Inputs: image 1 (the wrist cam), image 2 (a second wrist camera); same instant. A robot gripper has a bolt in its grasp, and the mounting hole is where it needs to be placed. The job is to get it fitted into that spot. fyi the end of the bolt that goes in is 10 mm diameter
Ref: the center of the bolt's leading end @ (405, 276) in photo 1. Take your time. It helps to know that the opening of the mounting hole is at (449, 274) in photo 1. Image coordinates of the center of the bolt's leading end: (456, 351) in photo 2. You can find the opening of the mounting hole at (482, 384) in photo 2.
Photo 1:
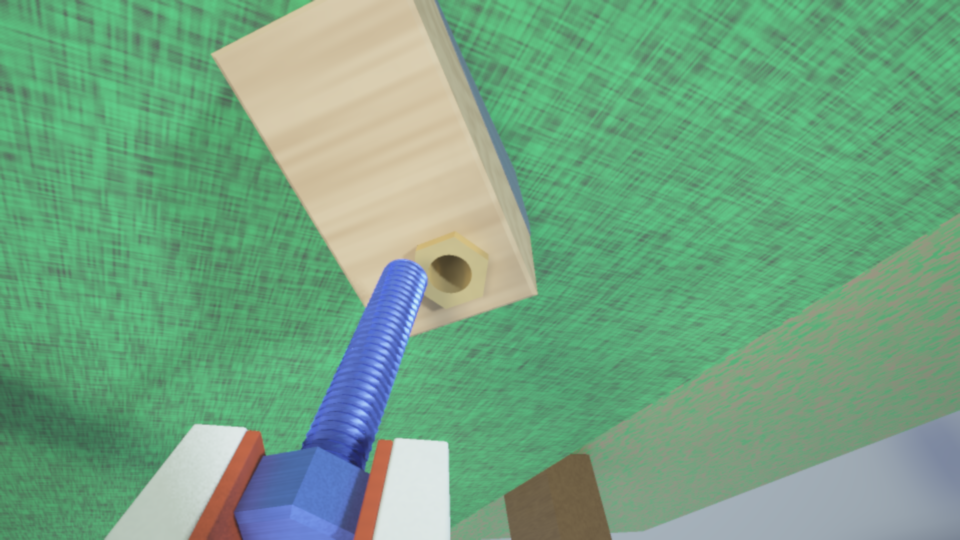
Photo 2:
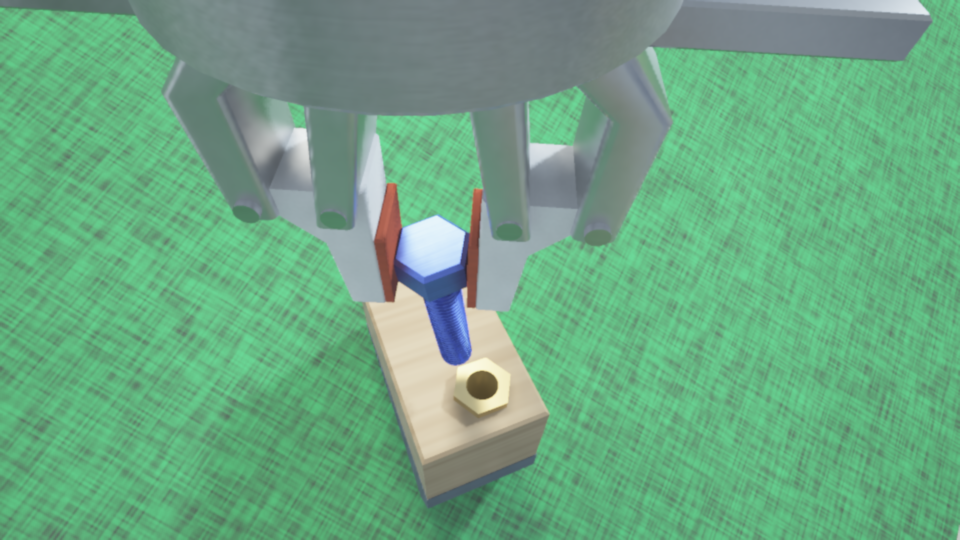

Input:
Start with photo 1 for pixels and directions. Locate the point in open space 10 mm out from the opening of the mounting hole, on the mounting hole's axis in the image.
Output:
(446, 296)
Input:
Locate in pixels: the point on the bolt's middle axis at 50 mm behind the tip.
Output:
(319, 490)
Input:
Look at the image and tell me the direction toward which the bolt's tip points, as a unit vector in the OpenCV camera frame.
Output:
[0.13, -0.58, 0.80]
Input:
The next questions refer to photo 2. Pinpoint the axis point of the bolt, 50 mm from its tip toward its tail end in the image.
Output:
(435, 265)
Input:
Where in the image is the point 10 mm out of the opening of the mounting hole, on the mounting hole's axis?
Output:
(483, 369)
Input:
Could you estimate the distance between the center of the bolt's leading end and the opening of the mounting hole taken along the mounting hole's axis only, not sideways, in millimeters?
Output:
11.3 mm
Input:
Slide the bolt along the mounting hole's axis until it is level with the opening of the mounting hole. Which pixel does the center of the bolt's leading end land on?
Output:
(456, 368)
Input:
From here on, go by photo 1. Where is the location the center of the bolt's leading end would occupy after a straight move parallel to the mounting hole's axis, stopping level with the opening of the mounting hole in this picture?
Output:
(413, 253)
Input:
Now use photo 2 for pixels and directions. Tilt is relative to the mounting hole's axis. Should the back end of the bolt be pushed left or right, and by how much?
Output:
Right, 5°
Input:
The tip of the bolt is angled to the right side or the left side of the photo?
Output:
It is angled to the right side.
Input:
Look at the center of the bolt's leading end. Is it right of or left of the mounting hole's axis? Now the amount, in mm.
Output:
Left, 8.7 mm
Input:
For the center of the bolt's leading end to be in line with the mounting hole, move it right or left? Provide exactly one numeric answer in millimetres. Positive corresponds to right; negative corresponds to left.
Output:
8.7
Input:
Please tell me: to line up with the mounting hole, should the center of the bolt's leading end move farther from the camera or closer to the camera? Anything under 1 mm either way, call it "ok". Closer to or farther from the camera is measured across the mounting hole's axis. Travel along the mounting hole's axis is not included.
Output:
Closer
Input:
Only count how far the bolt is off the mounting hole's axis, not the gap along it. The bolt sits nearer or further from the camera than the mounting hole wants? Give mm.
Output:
Further, 5.2 mm.
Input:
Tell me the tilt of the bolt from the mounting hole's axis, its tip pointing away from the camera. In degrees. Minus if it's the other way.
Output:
7
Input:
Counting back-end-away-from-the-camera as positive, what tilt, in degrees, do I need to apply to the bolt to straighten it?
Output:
7 degrees
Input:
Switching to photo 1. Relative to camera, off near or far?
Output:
Near
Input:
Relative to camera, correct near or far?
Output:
Far
